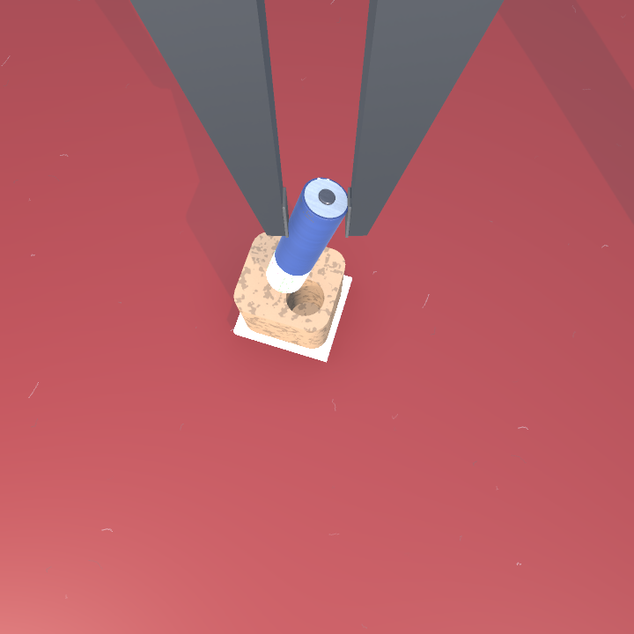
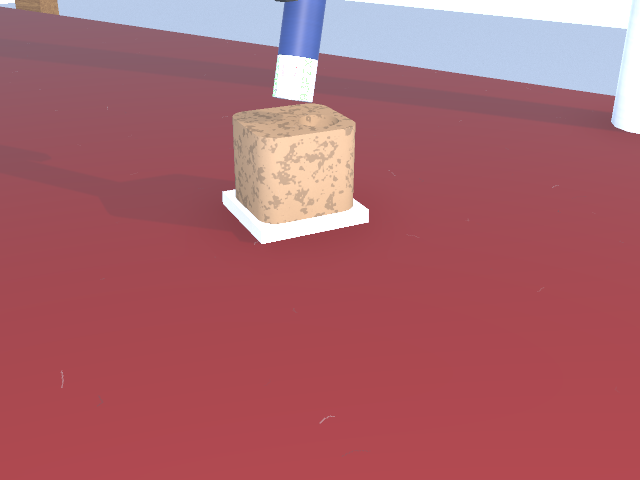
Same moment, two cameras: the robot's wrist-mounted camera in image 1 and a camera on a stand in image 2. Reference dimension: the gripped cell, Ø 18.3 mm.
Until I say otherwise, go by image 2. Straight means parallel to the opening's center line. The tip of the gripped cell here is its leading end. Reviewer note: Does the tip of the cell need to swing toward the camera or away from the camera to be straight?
The tip needs to swing 16° away from the camera.
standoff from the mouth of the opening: 9.8 mm
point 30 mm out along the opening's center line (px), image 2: (319, 55)
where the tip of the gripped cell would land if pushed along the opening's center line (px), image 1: (286, 282)
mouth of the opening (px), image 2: (318, 120)
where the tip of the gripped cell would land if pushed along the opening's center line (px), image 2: (292, 121)
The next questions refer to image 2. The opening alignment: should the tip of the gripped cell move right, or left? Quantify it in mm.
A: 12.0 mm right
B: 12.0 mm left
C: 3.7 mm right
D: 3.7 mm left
A
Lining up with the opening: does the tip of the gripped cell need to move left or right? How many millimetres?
12.0 mm right
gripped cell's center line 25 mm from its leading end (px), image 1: (298, 250)
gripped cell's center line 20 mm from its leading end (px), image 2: (298, 55)
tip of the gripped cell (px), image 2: (292, 100)
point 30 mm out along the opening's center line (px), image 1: (303, 276)
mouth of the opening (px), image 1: (305, 297)
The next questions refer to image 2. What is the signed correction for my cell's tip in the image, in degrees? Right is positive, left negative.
8°
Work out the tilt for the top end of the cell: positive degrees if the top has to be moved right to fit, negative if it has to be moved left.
-8°
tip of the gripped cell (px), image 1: (285, 275)
